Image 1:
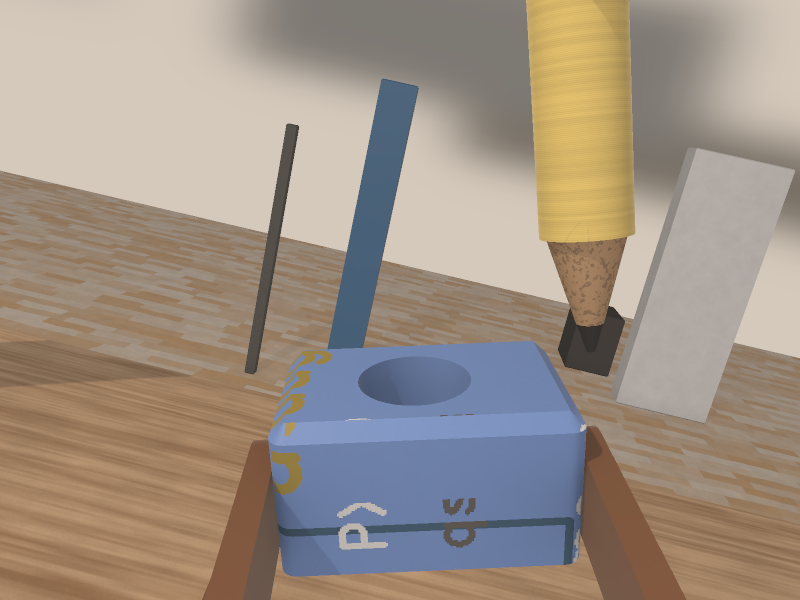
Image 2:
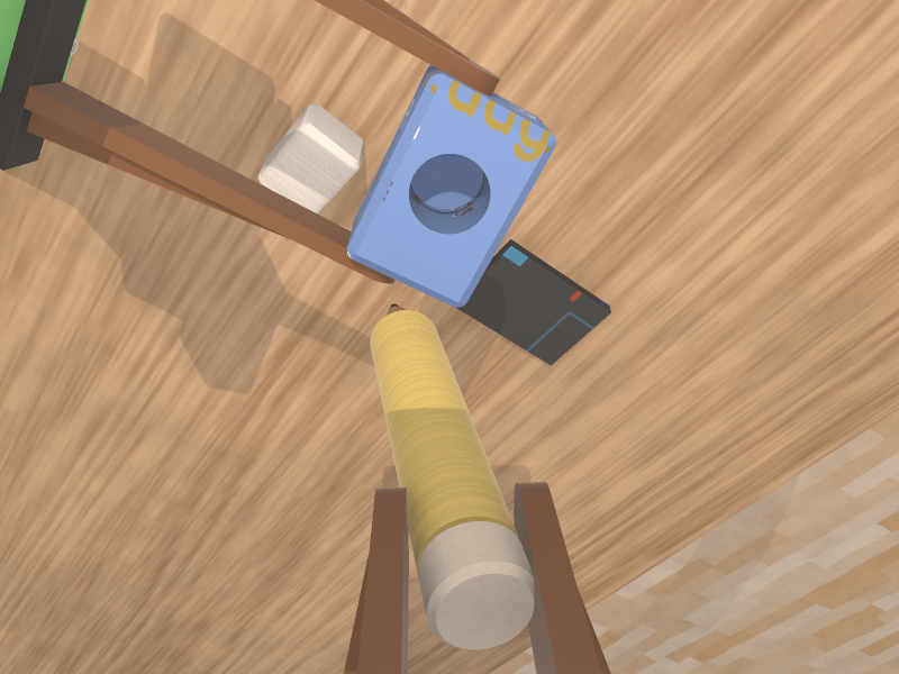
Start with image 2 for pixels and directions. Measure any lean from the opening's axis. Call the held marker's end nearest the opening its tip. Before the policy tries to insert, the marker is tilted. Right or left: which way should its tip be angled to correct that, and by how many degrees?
Right, 8 degrees
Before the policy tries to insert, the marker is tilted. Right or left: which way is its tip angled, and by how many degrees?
Left, 8 degrees
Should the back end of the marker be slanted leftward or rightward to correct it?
It should be slanted leftward.
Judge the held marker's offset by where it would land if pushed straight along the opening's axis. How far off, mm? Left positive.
13 mm
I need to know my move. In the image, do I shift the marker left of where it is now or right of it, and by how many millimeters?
Right of it, 13 mm
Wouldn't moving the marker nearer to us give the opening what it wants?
Yes
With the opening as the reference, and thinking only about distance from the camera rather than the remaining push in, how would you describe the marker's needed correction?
Closer to the camera
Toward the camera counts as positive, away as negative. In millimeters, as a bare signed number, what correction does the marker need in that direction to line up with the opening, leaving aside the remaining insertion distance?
25
